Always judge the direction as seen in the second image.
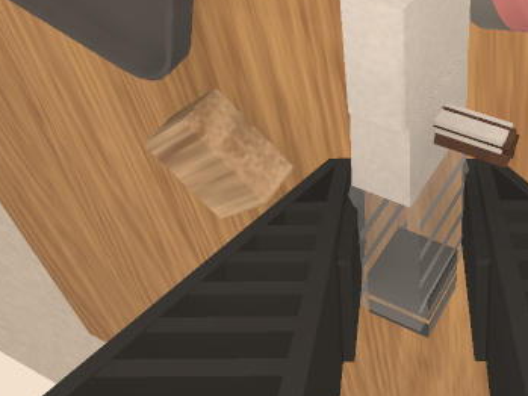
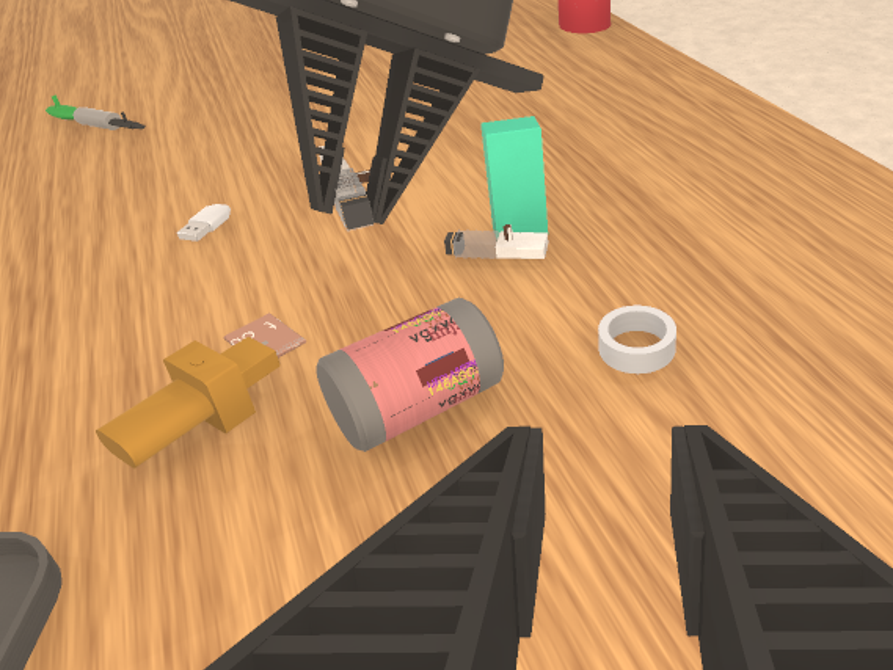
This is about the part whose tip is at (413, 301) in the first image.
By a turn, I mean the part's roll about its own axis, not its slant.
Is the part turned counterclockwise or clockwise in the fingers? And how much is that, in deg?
counterclockwise, 27°

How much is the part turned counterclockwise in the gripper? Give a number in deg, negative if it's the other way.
27

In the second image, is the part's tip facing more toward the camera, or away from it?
toward
